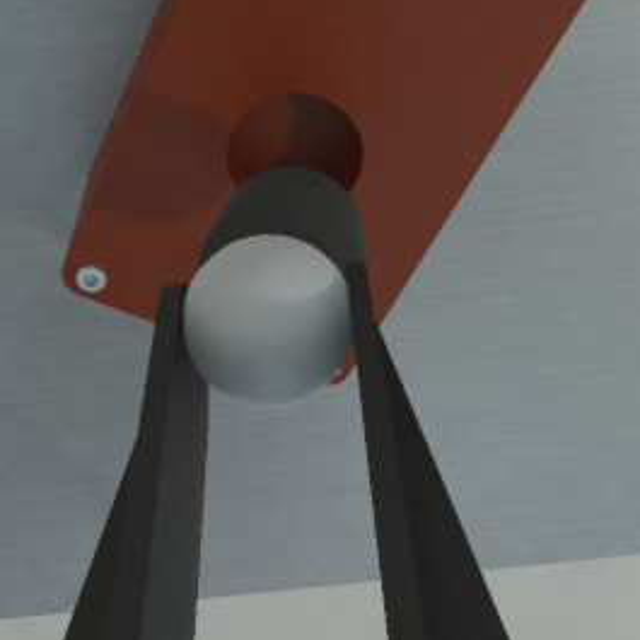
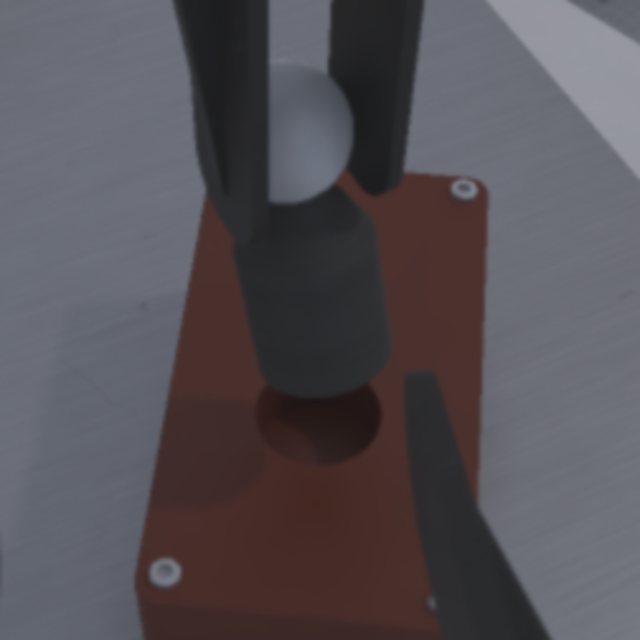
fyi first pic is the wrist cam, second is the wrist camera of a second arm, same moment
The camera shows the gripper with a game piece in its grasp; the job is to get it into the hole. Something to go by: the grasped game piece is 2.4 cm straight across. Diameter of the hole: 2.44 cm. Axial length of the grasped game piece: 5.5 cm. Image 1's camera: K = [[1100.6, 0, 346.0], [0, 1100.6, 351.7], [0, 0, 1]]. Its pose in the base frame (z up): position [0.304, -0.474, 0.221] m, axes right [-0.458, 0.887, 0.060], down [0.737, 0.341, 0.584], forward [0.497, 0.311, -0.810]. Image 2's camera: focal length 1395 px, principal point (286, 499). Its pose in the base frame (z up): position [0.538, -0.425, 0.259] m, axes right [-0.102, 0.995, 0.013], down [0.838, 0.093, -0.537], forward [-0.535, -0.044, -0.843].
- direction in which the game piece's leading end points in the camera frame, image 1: [0.02, -0.33, 0.94]
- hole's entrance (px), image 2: (318, 413)
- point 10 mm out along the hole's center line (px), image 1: (296, 183)
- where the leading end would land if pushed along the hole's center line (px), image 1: (289, 176)
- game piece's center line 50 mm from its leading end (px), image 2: (277, 97)
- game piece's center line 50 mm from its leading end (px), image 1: (265, 336)

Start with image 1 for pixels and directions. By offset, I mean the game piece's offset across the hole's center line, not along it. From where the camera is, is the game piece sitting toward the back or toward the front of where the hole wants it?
back

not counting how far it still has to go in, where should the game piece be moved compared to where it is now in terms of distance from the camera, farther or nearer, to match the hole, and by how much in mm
nearer, 3.7 mm
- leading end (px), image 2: (324, 355)

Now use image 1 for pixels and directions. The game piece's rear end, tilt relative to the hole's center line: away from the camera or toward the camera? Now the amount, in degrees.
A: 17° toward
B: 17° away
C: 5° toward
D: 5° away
A
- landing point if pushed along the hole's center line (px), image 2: (320, 429)
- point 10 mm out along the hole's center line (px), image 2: (320, 381)
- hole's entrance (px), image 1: (295, 157)

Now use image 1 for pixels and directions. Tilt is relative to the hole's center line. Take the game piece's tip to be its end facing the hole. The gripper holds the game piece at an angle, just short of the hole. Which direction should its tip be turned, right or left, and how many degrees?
Left, 4 degrees

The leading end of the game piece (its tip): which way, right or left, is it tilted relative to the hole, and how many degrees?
Right, 4°
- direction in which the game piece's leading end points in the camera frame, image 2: [0.16, 0.71, 0.68]
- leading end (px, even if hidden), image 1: (292, 239)
